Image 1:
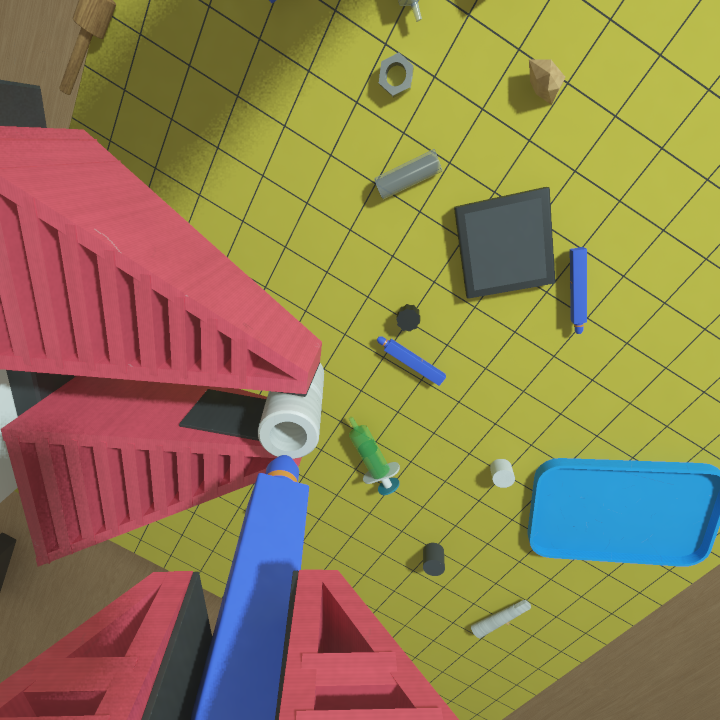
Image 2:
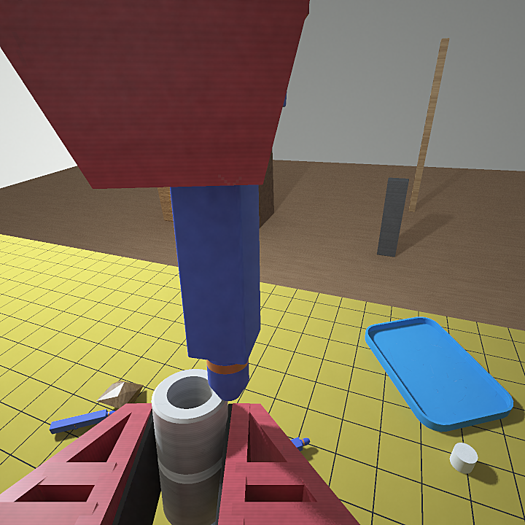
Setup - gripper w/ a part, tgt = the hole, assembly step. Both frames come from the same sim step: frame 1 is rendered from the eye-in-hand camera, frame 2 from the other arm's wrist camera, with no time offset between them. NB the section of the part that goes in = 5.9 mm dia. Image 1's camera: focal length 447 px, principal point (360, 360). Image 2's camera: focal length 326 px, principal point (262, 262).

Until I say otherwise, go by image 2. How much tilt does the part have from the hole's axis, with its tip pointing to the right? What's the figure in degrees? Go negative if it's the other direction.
2
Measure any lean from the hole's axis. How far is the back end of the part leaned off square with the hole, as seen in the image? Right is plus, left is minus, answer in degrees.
-2°
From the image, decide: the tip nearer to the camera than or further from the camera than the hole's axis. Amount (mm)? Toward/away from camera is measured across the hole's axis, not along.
1.3 mm nearer
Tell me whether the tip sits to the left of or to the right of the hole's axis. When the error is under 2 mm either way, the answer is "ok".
right
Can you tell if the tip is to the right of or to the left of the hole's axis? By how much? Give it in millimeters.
5.7 mm right
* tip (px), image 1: (284, 462)
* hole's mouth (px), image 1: (288, 436)
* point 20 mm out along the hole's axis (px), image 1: (272, 526)
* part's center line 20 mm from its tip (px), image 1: (267, 551)
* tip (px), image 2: (229, 392)
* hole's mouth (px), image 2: (190, 391)
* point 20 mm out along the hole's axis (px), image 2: (183, 264)
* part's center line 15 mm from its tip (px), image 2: (224, 300)
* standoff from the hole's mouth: 0.2 mm
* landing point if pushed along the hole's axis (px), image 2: (229, 393)
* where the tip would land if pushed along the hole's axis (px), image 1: (284, 461)
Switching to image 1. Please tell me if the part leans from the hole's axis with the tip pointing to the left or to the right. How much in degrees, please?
0°
